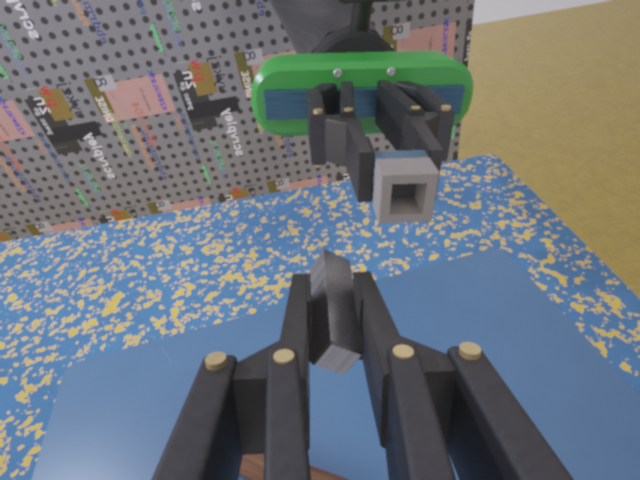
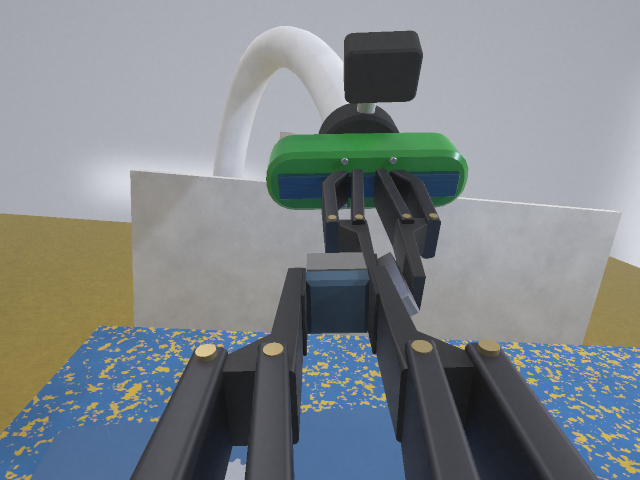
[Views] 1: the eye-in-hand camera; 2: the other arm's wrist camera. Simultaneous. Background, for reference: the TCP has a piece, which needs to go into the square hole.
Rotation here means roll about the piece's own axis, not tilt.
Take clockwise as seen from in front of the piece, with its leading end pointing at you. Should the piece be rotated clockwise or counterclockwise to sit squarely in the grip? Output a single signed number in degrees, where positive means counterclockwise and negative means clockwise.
-30.2
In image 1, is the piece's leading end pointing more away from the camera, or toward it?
Away
